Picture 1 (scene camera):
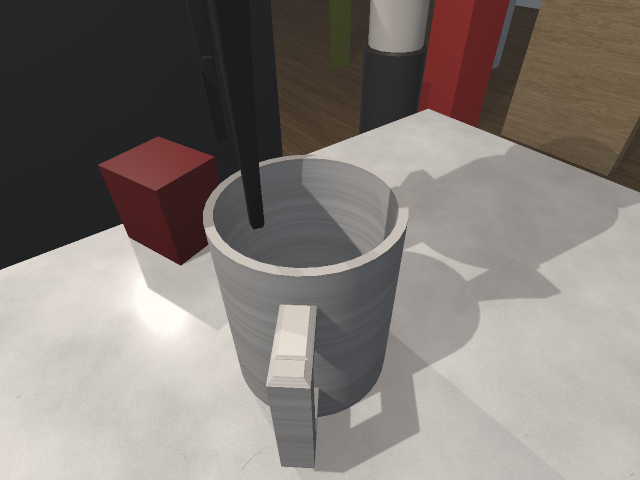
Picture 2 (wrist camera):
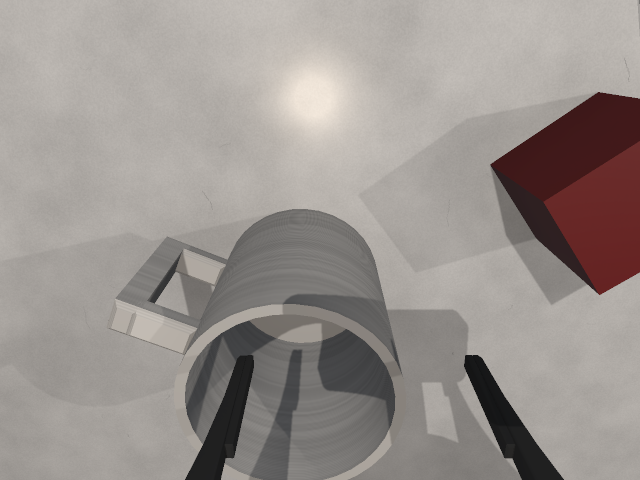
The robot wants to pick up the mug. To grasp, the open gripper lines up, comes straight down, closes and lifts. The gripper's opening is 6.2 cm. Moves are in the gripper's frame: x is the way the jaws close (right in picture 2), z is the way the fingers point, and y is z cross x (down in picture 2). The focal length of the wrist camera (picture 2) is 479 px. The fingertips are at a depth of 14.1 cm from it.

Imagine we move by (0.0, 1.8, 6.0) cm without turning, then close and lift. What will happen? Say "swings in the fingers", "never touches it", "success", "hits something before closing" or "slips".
success

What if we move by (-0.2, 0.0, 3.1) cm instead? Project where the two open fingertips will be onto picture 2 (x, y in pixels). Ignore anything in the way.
(261, 307) and (435, 307)

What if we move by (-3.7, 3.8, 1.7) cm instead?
(163, 419) and (336, 419)

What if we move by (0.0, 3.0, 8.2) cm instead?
(280, 308) and (410, 308)

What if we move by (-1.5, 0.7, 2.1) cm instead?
(219, 340) and (400, 339)
